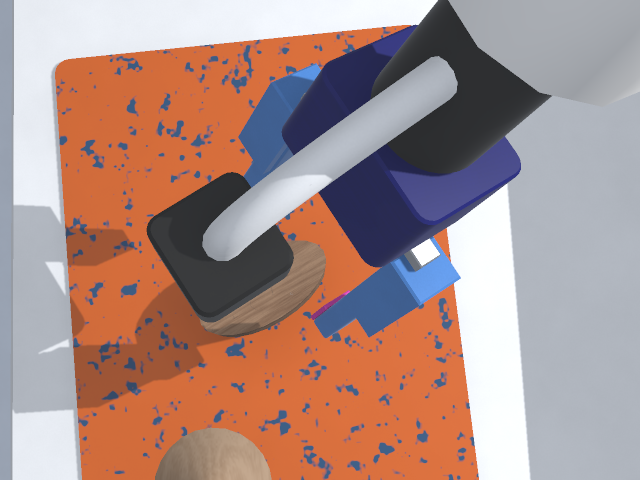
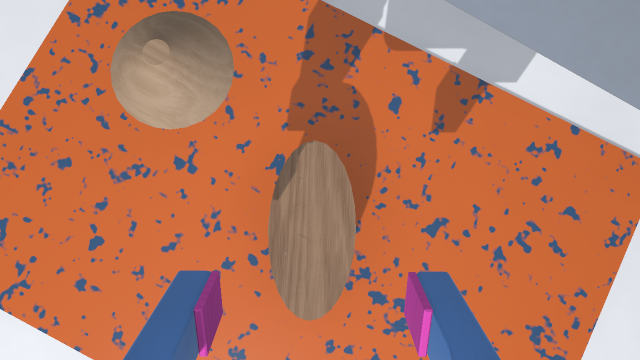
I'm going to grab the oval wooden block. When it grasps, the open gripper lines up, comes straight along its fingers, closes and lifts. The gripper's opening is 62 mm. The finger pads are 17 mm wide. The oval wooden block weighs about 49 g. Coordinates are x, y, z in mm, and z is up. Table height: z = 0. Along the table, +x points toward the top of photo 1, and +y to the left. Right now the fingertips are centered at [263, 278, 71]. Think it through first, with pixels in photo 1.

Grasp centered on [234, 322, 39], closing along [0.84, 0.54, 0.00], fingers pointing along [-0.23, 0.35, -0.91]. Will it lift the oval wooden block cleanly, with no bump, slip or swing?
Open fingertips: [182, 271] and [242, 366]
Their height above the table: 39 mm
Way in: clear.
Between the pads: nothing. They close 2 mm short of it.
Answer: No.
